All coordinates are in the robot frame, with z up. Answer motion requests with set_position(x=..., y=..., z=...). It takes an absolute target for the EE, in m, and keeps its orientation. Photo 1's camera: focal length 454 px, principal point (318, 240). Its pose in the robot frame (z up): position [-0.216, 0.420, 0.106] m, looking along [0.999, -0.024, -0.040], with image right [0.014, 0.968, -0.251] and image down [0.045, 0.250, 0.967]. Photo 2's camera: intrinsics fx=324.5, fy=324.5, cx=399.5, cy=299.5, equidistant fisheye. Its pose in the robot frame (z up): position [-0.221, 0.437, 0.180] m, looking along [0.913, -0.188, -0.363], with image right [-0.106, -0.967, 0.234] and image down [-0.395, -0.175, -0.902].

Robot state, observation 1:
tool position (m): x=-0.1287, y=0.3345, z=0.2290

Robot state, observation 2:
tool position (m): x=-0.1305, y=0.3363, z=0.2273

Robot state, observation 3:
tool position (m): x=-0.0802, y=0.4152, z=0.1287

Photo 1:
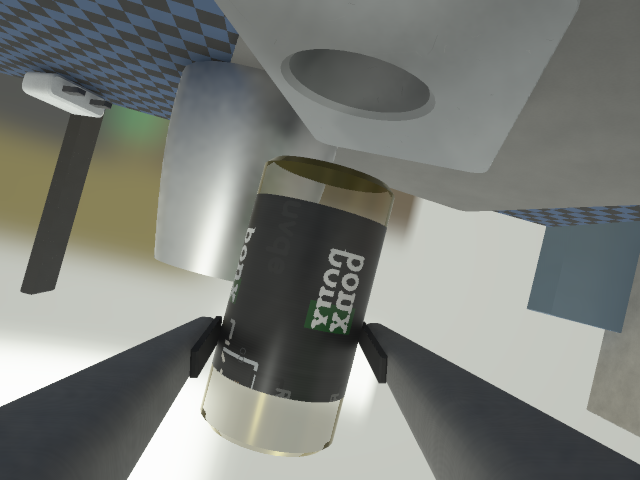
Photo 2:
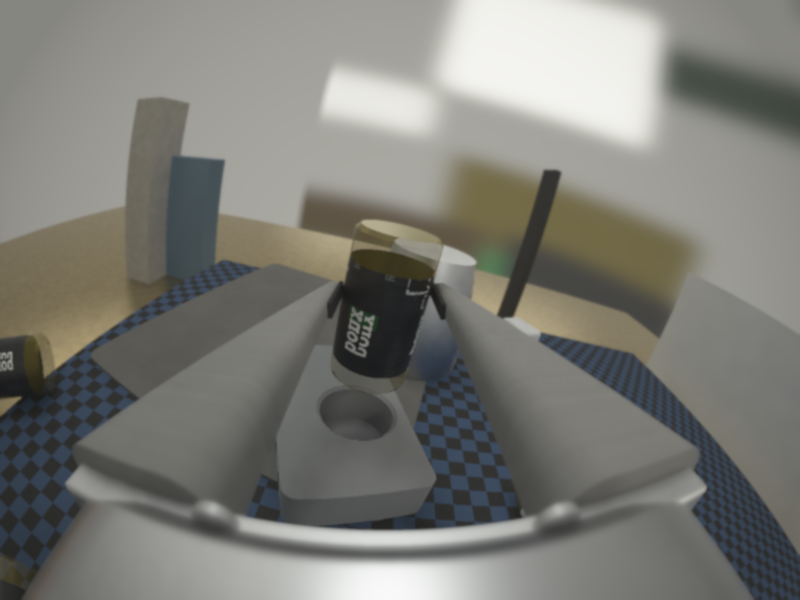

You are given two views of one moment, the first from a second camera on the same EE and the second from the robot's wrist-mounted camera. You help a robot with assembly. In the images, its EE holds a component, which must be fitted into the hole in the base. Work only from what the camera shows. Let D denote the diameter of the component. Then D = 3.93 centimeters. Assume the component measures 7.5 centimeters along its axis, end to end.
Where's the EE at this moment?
x=-0.0802, y=0.4152, z=0.1287
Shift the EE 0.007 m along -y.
set_position(x=-0.0802, y=0.4082, z=0.1287)
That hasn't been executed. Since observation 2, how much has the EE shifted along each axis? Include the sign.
x=0.0503, y=0.0789, z=-0.0986
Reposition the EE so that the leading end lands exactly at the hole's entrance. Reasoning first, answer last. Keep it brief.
Now at x=-0.0802, y=0.4152, z=0.1287
Move by x=-0.0019, y=0.0010, z=-0.0261
x: -0.0802 - 0.0019 = -0.0821
y: 0.4152 + 0.0010 = 0.4162
z: 0.1287 - 0.0261 = 0.1026
=> set_position(x=-0.0821, y=0.4162, z=0.1026)
